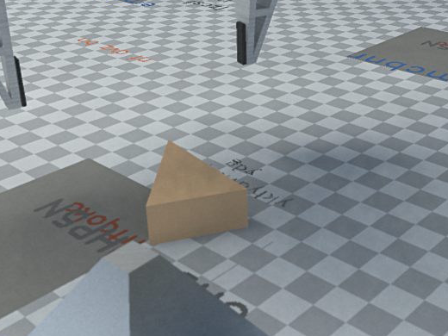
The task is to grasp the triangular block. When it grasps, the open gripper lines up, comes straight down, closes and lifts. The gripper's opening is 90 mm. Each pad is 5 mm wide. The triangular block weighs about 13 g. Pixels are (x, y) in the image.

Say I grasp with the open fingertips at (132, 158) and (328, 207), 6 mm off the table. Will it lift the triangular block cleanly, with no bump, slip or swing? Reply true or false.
true
